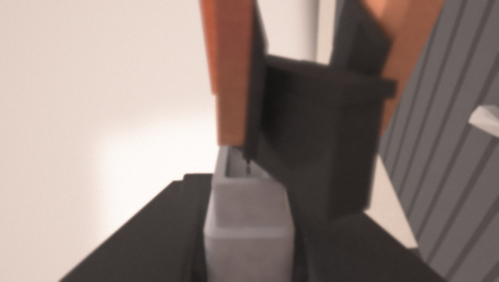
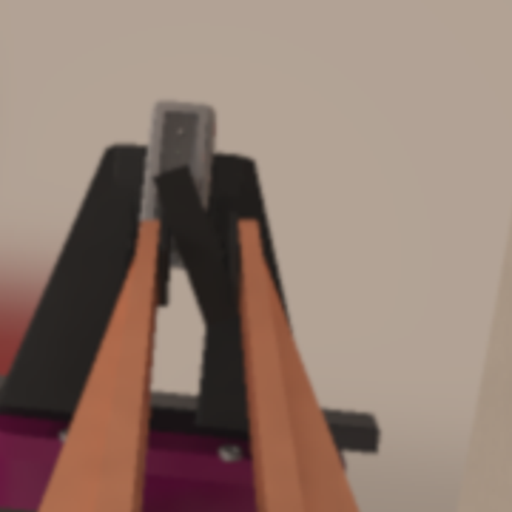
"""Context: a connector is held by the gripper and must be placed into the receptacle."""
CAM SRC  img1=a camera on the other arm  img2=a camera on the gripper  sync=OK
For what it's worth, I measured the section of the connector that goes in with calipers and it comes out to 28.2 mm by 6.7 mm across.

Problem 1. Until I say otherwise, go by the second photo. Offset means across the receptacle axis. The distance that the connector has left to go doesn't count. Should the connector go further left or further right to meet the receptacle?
left
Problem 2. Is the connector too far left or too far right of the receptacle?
right
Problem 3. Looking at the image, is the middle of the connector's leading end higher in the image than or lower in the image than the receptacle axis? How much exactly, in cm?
1.32 cm lower
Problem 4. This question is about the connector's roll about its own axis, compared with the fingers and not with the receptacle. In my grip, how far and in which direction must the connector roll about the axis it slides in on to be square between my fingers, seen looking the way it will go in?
20° clockwise
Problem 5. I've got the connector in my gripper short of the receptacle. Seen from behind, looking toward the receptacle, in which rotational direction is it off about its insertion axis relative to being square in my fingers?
Counter-clockwise
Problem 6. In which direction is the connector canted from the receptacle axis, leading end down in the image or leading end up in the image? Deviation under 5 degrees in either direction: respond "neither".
neither
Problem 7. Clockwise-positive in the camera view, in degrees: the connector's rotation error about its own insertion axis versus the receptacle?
-25°
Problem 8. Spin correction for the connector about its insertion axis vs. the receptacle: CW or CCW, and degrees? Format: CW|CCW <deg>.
CW 25
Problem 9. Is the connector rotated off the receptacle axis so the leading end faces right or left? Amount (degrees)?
1 degree left
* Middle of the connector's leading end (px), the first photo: [287, 171]
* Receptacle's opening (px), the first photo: [248, 143]
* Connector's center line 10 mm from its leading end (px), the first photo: [290, 106]
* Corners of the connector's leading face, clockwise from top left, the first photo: [229, 144], [262, 139], [372, 210], [327, 223]
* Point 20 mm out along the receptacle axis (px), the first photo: [246, 29]
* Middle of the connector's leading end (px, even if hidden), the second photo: [196, 247]
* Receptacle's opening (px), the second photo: [174, 182]
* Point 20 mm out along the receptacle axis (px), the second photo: [169, 173]
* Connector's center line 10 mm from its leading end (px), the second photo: [196, 246]
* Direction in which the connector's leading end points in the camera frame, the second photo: [0.00, 0.01, 1.00]
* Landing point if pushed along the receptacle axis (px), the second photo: [196, 247]
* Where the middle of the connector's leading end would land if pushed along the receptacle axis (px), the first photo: [286, 172]
